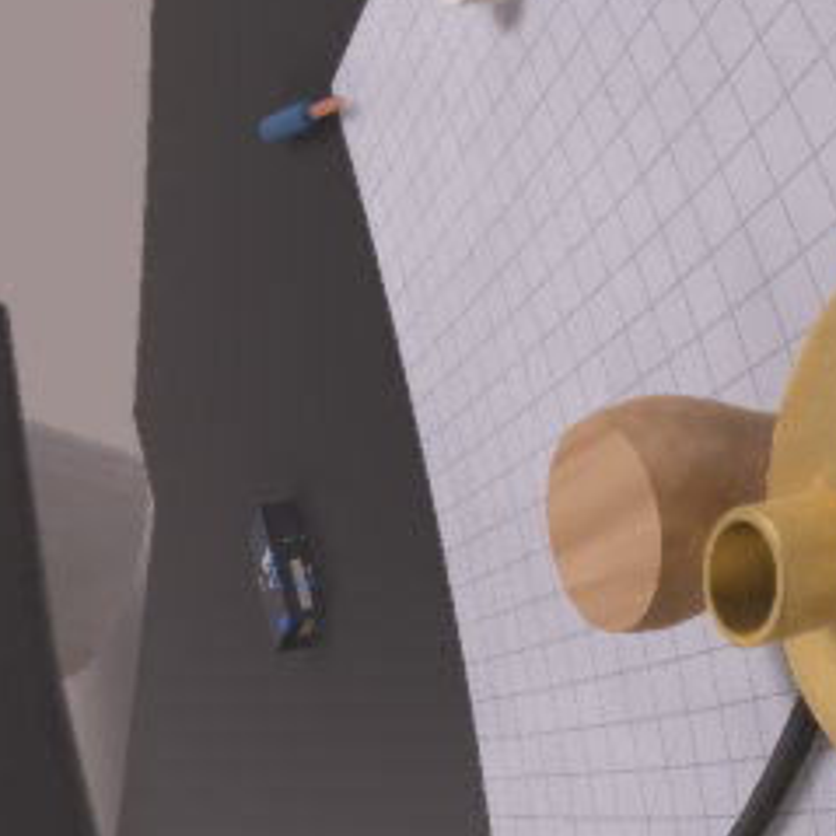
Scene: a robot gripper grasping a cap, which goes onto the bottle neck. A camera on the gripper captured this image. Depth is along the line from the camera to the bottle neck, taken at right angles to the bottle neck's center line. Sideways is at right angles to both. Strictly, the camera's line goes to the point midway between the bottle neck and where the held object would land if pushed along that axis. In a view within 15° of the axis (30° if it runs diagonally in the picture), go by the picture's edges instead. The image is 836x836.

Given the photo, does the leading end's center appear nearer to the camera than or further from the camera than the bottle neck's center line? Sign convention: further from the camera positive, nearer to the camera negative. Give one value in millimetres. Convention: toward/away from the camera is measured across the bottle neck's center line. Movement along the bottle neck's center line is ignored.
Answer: 4.0
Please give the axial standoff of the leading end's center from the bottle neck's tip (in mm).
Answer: 55.1 mm
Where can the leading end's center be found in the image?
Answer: (94, 565)
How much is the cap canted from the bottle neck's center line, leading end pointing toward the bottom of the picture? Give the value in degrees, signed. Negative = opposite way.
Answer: 15
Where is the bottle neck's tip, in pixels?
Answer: (741, 578)
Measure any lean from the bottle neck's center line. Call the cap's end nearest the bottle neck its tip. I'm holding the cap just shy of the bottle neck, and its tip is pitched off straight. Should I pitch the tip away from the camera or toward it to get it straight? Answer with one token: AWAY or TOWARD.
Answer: TOWARD
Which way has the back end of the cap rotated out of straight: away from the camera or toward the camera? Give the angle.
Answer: Toward the camera, 15°
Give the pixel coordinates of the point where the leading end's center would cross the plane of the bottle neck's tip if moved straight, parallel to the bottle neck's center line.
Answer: (708, 507)
